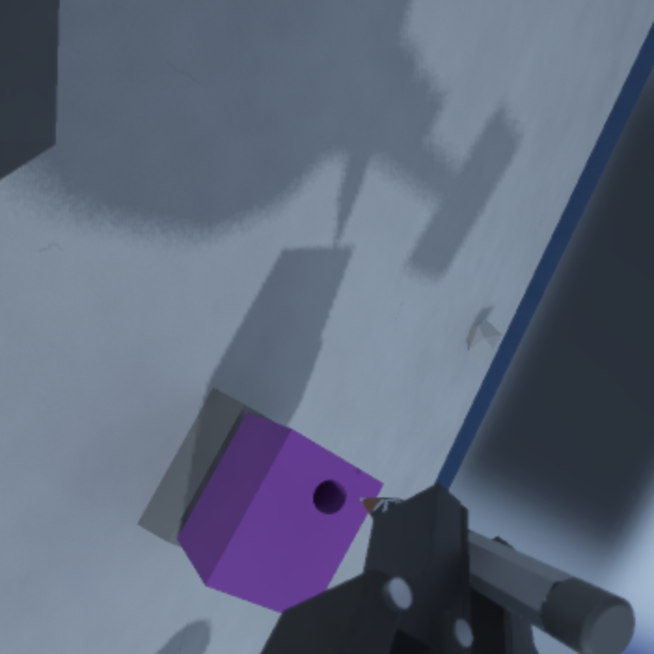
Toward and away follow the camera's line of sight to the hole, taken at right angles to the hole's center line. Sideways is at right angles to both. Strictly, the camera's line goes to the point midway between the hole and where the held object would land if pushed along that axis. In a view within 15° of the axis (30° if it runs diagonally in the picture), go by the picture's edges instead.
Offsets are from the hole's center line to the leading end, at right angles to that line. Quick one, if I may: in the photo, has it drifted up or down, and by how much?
Up, 3.9 mm
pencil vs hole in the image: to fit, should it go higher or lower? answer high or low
low
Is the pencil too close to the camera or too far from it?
Too far
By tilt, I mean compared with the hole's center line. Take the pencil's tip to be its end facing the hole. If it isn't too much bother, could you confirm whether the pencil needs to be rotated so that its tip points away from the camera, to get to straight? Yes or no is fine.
No
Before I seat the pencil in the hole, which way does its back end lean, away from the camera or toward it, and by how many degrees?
Toward the camera, by 6.3 degrees.
